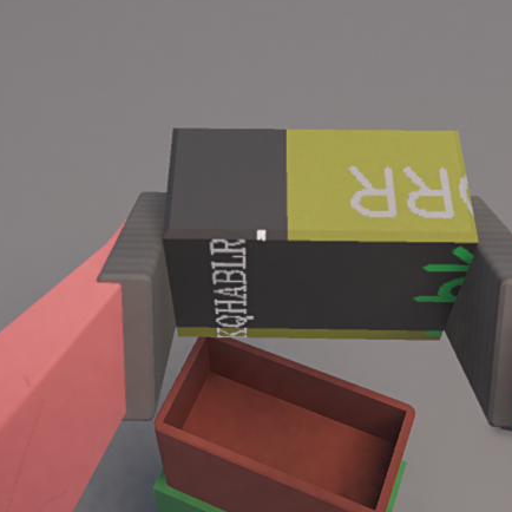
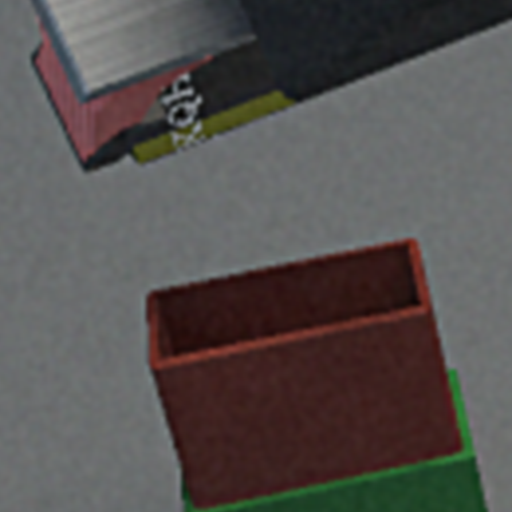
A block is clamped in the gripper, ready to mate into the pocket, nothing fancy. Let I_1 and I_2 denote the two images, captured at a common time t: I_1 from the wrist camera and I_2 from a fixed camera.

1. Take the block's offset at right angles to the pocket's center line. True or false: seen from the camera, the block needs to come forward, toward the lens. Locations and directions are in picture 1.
True

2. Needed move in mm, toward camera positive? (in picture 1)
7.2 mm

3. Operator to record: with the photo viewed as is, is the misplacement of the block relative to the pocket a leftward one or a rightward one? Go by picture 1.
Rightward

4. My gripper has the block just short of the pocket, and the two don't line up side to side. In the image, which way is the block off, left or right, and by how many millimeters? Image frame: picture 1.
Right, 2.1 mm

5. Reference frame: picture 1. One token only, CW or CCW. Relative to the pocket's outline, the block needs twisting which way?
CW

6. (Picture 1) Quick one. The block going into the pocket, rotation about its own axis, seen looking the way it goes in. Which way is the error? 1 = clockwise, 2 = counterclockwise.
2

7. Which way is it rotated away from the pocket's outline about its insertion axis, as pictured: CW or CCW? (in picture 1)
CCW

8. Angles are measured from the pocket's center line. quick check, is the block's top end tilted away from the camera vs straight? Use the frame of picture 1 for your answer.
no
